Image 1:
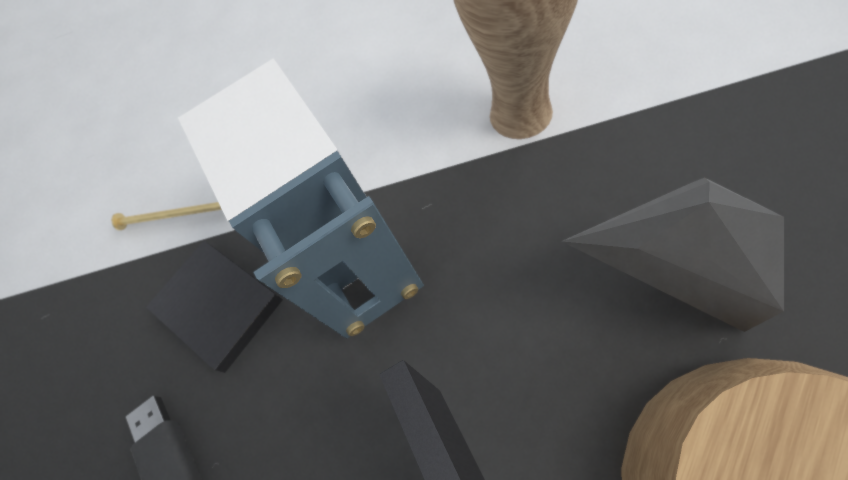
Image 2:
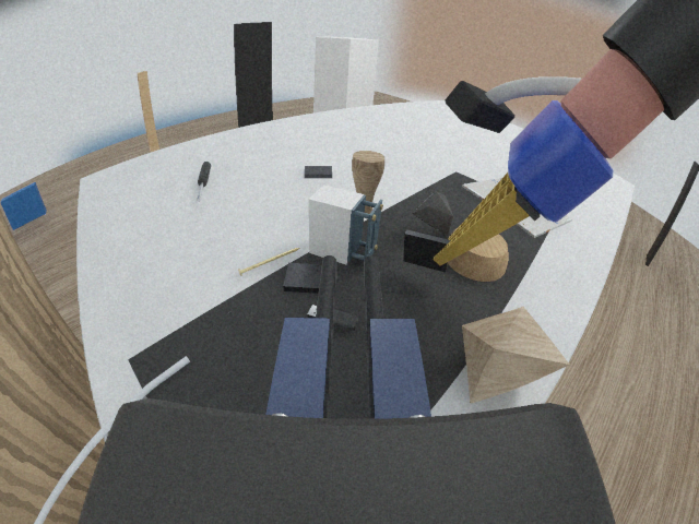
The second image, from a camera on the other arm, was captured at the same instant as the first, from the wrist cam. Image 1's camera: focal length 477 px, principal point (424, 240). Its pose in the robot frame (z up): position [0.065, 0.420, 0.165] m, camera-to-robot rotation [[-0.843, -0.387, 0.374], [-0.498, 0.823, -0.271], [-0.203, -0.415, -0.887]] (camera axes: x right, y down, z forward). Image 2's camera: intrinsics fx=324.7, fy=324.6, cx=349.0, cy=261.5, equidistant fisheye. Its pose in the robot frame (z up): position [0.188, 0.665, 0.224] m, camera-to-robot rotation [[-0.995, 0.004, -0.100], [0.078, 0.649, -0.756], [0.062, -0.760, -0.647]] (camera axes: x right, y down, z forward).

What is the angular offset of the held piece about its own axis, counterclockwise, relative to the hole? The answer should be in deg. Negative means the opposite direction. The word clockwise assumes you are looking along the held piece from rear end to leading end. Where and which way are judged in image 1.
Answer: 2
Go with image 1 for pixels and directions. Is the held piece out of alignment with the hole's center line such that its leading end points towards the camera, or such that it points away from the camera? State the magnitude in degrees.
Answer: 6° away
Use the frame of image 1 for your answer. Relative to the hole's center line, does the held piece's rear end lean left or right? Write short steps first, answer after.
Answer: Leading end at (412, 382)
20 mm back along its center line: (445, 452)
If it were straight, that would be at (452, 449)
The difference has a component of 7.8 px left
At about 4.03 px/mm, that's 7.8 / 4.03 = 1.9 mm
Its rear end leans asin(1.9 / 20) = 5° that way, so its leading end points right
Final answer: left
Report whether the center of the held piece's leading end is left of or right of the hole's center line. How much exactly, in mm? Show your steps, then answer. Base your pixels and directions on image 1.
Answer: Leading end at (412, 382), hole at (351, 291)
Gap along the axis ≈ 33.5 mm
Pushed straight in, it lands at (356, 289)
Its miss has a component of 5.9 px right
Scale that way ≈ 3.33 px/mm
Offset = 5.9 / 3.33 = 1.8 mm
Final answer: 1.8 mm right
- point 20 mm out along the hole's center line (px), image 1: (382, 345)
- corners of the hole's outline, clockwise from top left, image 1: (314, 279), (342, 261), (379, 301), (358, 316)
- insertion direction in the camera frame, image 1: [-0.53, -0.72, 0.46]
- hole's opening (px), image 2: (372, 237)
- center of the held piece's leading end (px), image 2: (405, 245)
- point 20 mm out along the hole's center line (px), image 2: (391, 242)
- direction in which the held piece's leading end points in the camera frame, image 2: [-0.89, -0.25, 0.39]
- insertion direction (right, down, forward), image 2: [-0.92, -0.29, 0.25]
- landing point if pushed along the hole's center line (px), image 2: (373, 236)
